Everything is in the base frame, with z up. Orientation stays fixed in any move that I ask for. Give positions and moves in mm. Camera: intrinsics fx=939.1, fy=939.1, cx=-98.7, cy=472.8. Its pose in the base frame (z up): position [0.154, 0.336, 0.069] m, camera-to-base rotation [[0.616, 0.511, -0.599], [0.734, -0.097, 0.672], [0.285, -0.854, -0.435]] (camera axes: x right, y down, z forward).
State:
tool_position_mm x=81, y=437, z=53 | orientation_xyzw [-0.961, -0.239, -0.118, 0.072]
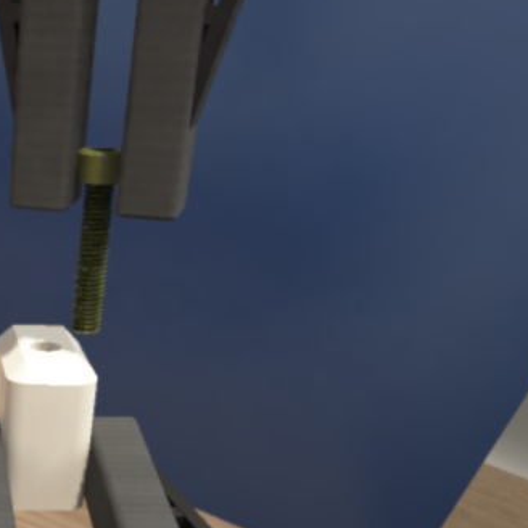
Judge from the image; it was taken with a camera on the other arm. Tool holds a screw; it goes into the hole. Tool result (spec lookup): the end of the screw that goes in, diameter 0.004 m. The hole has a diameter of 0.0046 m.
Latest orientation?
[-0.961, -0.239, -0.118, 0.072]

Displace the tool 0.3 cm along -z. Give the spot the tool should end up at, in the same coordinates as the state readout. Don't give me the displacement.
x=81, y=437, z=50

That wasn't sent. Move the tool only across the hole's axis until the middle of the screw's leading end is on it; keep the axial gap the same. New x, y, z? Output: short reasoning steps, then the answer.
Now at x=81, y=437, z=53
Move by x=-4, y=-2, z=-1
x: 81 - 4 = 77
y: 437 - 2 = 435
z: 53 - 1 = 52
Final answer: x=77, y=435, z=52
